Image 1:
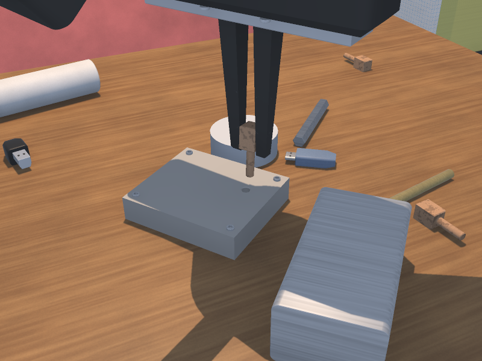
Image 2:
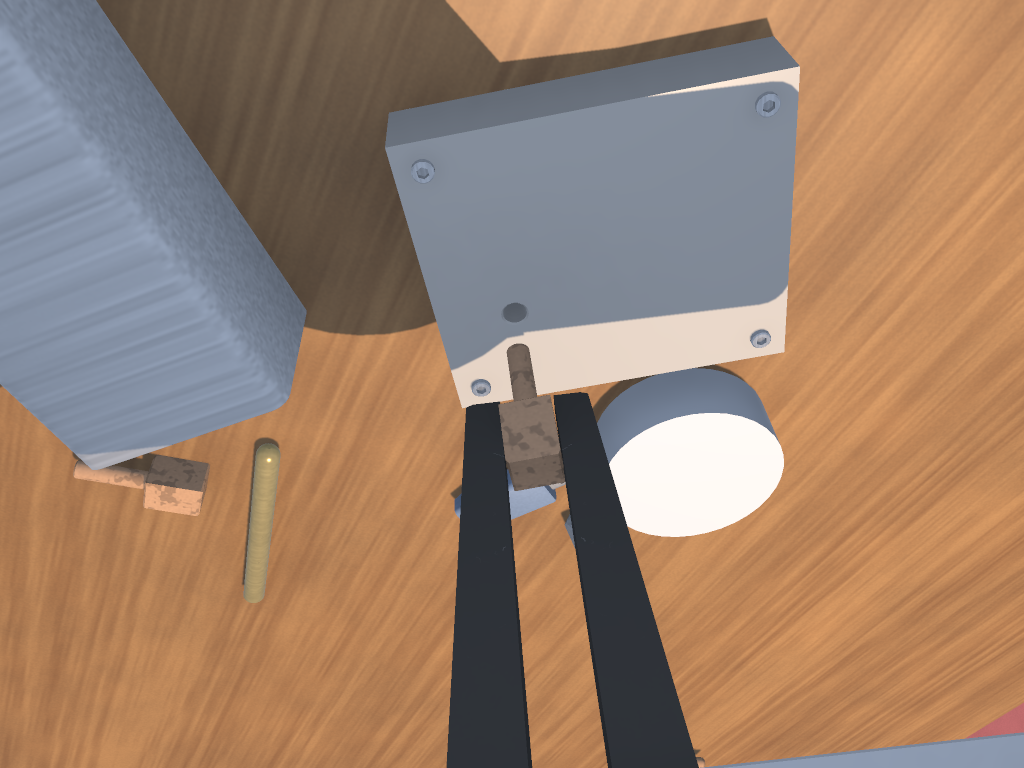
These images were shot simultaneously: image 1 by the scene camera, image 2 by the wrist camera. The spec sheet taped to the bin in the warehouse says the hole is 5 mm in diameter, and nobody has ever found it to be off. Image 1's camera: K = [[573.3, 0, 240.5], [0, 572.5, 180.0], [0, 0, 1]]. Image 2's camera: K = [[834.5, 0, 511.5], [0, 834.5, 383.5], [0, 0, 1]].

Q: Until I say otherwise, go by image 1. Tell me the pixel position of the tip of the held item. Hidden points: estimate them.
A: (249, 175)

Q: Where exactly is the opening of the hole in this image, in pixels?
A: (245, 189)

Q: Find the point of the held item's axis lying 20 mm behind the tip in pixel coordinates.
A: (251, 143)

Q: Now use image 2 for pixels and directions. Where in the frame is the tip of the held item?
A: (517, 350)

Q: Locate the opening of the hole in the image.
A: (514, 313)

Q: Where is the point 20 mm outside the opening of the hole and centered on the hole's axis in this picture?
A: (522, 376)

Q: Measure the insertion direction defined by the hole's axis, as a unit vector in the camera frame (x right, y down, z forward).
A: [-0.07, -0.66, 0.75]

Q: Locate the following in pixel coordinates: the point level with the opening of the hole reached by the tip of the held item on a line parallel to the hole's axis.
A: (515, 327)

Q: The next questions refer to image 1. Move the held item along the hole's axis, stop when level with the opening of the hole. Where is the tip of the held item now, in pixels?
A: (249, 186)

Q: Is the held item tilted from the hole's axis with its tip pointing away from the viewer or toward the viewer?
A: Toward

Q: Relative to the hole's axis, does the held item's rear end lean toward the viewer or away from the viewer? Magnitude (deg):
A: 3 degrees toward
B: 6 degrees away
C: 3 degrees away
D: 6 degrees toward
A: B

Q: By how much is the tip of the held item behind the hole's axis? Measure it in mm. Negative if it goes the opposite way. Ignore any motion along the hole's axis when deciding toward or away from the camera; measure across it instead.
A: 2.9

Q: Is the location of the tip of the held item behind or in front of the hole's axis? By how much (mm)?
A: 2.9 mm behind

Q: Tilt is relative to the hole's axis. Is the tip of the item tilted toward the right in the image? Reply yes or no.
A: no

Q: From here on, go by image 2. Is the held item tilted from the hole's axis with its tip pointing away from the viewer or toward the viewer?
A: Toward

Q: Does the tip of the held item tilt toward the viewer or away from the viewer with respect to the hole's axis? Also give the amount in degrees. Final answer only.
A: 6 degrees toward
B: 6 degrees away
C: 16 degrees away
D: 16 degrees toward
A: A

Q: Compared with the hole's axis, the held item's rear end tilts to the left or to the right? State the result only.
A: Right

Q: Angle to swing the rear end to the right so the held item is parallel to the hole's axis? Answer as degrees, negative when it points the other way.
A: -2
